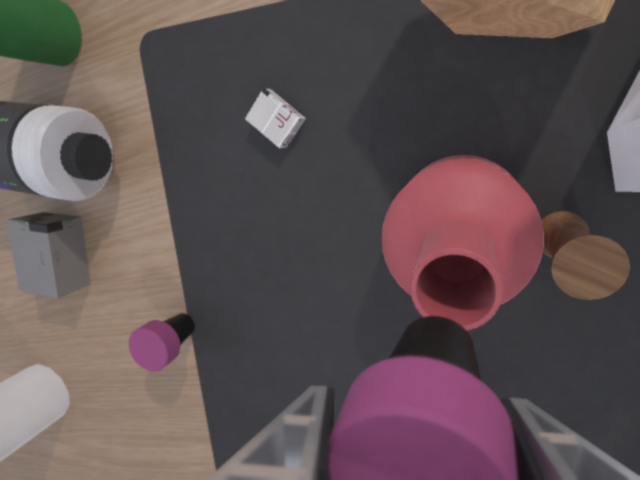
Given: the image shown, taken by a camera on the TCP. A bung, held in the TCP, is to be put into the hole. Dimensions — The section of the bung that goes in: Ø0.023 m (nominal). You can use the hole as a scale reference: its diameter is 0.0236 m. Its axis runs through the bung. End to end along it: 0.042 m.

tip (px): (437, 346)
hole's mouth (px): (454, 291)
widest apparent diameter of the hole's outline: 80 px
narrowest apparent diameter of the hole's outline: 71 px
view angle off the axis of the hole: 21°
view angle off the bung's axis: 34°
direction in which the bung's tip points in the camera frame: [0.34, -0.35, 0.88]
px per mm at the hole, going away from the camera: 3.0
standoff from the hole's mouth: 27 mm
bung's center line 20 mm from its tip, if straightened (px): (431, 392)
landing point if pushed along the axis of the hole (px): (442, 305)
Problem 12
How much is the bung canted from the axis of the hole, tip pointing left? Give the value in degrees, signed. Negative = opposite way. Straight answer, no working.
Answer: -1
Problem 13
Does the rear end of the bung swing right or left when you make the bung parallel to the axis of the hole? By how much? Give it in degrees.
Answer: 1° right
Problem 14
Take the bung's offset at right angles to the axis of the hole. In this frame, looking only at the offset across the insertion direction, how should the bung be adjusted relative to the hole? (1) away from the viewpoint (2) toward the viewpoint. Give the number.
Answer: 2
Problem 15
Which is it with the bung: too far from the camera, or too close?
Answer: Too far from the camera, 5 mm.
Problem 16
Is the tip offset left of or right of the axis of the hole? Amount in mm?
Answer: 3 mm left
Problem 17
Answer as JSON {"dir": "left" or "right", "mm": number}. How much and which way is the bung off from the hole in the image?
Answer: {"dir": "left", "mm": 3}
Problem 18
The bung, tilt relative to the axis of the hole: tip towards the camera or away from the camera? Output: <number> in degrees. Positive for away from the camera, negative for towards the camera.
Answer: -6
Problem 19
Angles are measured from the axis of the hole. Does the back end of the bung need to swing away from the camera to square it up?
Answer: No
